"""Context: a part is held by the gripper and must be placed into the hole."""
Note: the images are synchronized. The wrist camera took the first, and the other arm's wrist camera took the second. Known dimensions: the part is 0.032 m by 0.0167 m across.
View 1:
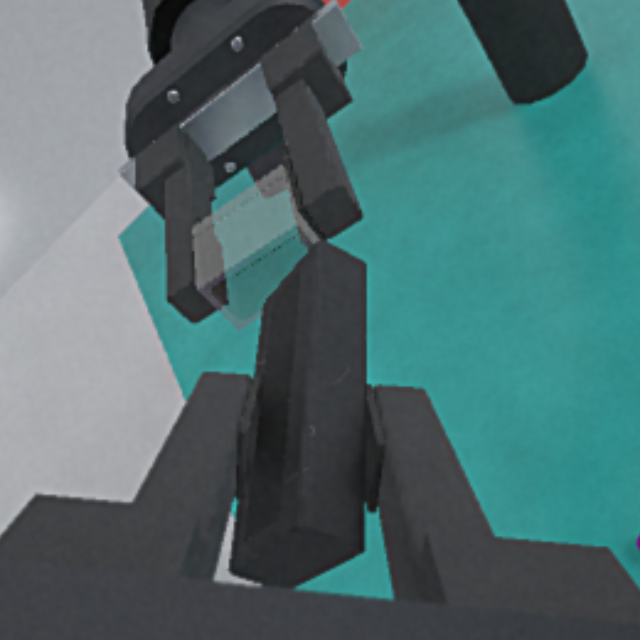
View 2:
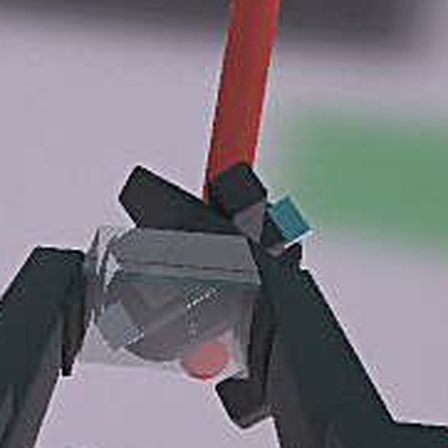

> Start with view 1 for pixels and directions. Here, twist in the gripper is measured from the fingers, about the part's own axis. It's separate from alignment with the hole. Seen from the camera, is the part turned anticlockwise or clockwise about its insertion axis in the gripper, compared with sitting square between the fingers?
Clockwise
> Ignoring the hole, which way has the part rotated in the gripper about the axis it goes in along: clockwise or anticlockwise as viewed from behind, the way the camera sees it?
clockwise
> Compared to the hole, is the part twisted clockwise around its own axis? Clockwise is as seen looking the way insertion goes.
no
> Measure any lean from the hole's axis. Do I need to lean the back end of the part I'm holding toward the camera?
Yes.
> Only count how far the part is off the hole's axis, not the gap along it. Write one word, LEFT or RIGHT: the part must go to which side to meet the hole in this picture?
LEFT
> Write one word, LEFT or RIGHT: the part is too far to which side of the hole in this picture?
RIGHT
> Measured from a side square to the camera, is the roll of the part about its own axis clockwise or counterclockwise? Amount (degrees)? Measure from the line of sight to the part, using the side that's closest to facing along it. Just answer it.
30.4 degrees clockwise
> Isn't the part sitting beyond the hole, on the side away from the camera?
No
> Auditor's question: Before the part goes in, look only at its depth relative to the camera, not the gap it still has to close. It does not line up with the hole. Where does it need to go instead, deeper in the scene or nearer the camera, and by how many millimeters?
Deeper in the scene, 7 mm
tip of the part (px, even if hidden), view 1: [312, 285]
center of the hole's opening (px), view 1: [266, 281]
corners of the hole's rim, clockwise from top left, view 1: [207, 290], [294, 233], [325, 271], [240, 323]
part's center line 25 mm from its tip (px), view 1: [307, 350]
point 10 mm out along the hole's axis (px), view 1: [269, 301]
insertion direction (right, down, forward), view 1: [-0.09, -0.73, 0.68]
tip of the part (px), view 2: [220, 261]
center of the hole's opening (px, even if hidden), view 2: [168, 271]
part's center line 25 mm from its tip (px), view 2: [198, 239]
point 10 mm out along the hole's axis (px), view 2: [168, 259]
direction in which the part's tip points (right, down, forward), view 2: [0.13, 0.32, -0.94]
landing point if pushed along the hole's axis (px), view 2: [224, 280]
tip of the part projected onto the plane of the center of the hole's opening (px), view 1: [304, 253]
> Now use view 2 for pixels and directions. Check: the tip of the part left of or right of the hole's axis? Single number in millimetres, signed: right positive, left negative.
14
